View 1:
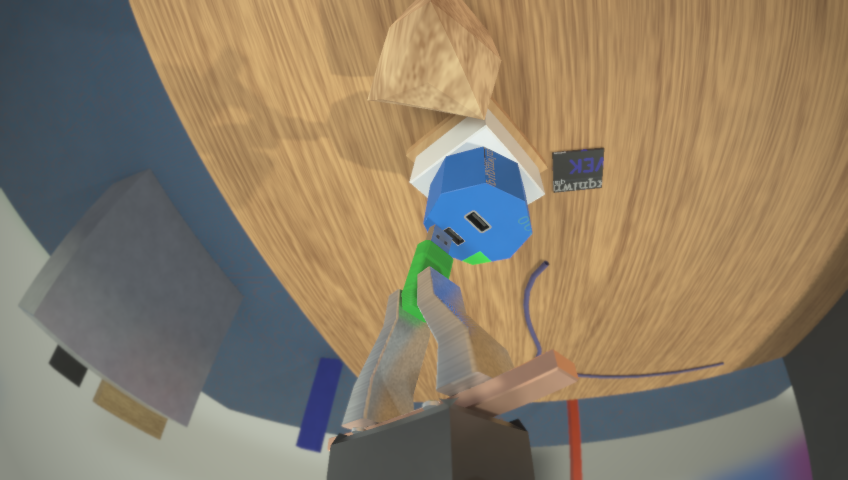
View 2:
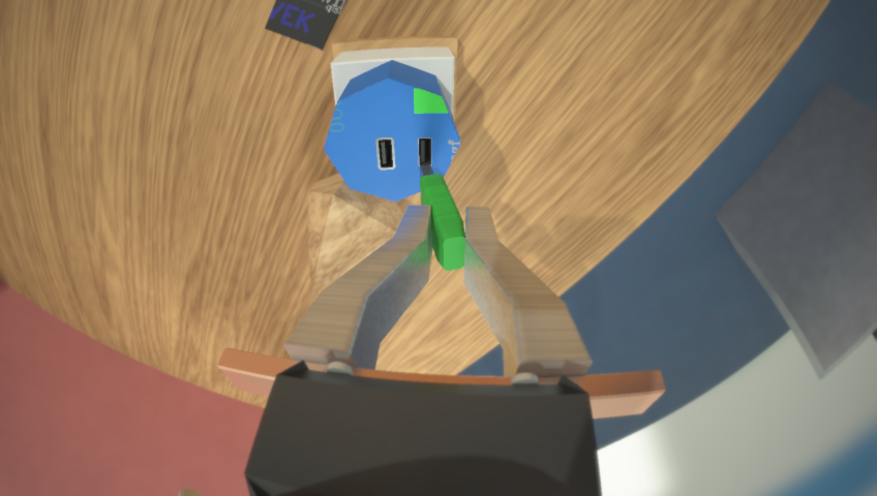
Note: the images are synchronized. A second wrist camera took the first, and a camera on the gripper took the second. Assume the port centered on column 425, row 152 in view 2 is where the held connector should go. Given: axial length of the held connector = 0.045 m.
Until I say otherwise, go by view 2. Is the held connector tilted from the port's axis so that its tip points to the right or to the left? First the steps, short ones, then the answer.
Tip at [425, 177]
30 mm back along its center line: [442, 223]
If it were straight, that would be at [429, 223]
The difference has a component of 13.3 px to the right
At about 3.0 px/mm, that's 13.3 / 3.0 = 4.4 mm
Its tail end leans asin(4.4 / 30) = 8° that way, so its tip points to the left
=> left
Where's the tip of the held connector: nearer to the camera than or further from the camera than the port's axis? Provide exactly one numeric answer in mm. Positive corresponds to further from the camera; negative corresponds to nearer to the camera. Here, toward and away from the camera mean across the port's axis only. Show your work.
View 2: tip at [425, 177], port at [425, 152]
View 1: tip at [441, 232], port at [453, 236]
Let g be the gap along the axis, d the offset away from view 2's camera, and s the offset to the right in view 2
s ≈ -0.7 mm
In view 2 it looks 10.2 mm out along the axis: 0.45 g + 0.89 d + 0.01 s = 10.2
In view 1 it looks -1.3 mm out along the axis: 0.69 g - 0.48 d + 0.54 s = -1.3
Solving: g = 4.9 mm, d = 9.0 mm
=> 9.0
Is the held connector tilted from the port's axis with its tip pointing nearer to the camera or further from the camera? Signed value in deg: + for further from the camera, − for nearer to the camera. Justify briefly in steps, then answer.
Tip at [425, 177]
30 mm back along its center line: [442, 223]
If it were straight, that would be at [429, 223]
The difference has a component of 1.9 px further from the camera
At about 2.35 px/mm, that's 1.9 / 2.35 = 0.8 mm
Its tail end leans asin(0.8 / 30) = 2° that way, so its tip points nearer to the camera
=> -2
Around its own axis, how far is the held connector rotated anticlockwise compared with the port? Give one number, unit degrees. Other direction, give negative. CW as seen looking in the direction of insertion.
2
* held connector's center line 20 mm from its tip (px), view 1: [432, 265]
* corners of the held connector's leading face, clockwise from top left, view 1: [429, 227], [435, 223], [452, 238], [446, 241]
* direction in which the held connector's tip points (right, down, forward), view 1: [0.23, -0.75, 0.62]
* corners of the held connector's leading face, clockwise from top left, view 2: [419, 165], [430, 164], [431, 189], [420, 190]
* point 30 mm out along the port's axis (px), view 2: [428, 193]
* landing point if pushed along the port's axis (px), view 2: [424, 171]
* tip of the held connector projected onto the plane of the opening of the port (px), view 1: [441, 225]
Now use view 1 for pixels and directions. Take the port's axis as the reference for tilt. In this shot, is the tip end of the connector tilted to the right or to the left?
It's tilted to the right.
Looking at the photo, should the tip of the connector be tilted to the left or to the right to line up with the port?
To the left.
